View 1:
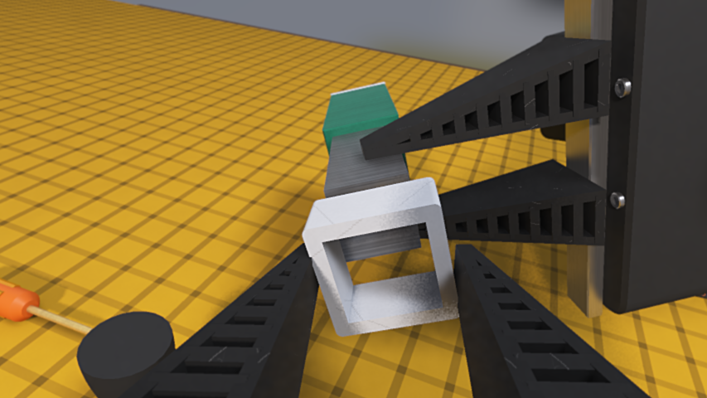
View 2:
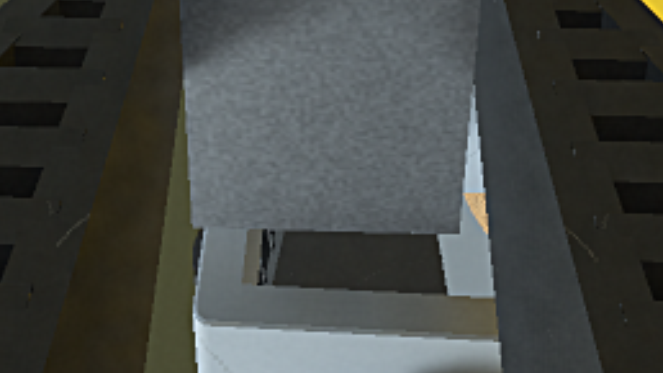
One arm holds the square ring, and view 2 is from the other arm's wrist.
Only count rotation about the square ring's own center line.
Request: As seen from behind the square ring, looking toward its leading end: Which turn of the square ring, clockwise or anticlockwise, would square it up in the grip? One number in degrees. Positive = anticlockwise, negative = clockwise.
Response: -13

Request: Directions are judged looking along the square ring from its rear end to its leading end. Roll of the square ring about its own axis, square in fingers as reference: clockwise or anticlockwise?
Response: Anticlockwise
